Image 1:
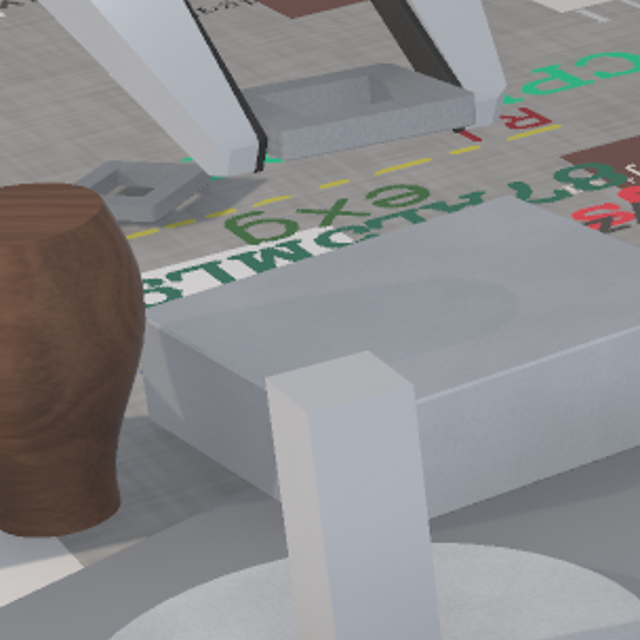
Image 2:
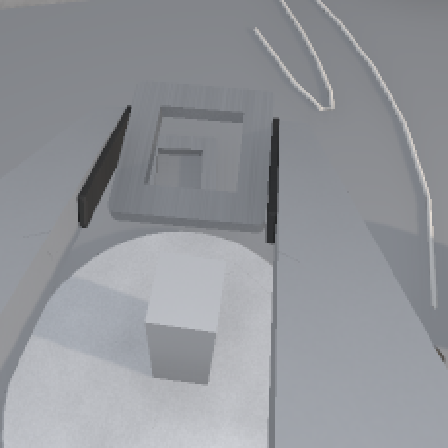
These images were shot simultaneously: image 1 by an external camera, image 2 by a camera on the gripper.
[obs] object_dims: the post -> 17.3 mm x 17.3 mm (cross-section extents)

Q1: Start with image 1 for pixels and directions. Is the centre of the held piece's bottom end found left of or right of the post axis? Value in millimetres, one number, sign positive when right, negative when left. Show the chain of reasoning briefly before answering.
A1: Bottom at (340, 125), post at (338, 381)
Gap along the axis ≈ 43.5 mm
Pushed straight on, it lands at (373, 405)
Its miss has a component of 31.6 px right
Scale that way ≈ 6.68 px/mm
Offset = 31.6 / 6.68 = 4.7 mm
Answer: +4.7
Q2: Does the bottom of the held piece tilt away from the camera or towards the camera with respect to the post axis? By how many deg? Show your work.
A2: If it were straight, the held piece would be seen about 73° from end-on
It's seen about 77° from end-on
Its back end leans 77 - 73 = 4° away from the camera, so its bottom points towards the camera
Answer: 4° towards
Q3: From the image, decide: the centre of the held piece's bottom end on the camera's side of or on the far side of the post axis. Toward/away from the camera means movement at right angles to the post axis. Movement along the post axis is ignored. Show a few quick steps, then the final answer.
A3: Image 1: bottom at (340, 125), post at (338, 381)
Image 2: bottom at (197, 156), post at (187, 290)
Let g be the gap along the axis, d the offset away from image 1's camera, and s the offset to the right in image 1
s ≈ 4.7 mm
In image 1 it looks 36.0 mm out along the axis: 0.93 g + 0.38 d = 36.0
In image 2 it looks 25.3 mm out along the axis: 0.32 g - 0.83 d + 0.46 s = 25.3
Solving: g = 43.3 mm, d = -11.2 mm
Answer: camera's side
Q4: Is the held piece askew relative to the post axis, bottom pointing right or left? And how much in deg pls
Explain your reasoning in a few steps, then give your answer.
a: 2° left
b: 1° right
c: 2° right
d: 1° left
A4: Bottom at (340, 125)
10 mm back along its center line: (334, 56)
If it were straight, that would be at (332, 57)
The difference has a component of 2.2 px right
At about 7.1 px/mm, that's 2.2 / 7.1 = 0.3 mm
Its back end leans asin(0.3 / 10) = 2° that way, so its bottom points left
Answer: a
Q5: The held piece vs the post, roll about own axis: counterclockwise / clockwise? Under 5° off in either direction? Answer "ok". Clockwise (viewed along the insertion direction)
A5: ok
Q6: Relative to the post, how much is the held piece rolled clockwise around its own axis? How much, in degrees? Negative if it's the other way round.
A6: -2
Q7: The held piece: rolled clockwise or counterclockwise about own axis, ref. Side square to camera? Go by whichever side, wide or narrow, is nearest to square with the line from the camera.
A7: counterclockwise
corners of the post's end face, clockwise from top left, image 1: (265, 377), (368, 350), (413, 384), (307, 413)
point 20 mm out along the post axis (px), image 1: (323, 257)
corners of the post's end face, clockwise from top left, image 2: (160, 251), (226, 260), (216, 332), (144, 322)
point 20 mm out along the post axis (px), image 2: (188, 259)
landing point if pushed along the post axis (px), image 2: (193, 242)
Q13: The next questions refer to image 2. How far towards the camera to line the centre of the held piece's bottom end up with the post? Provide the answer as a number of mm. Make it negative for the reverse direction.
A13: +12.2
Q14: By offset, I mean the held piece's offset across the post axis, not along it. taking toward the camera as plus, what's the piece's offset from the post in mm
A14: -12.2 mm
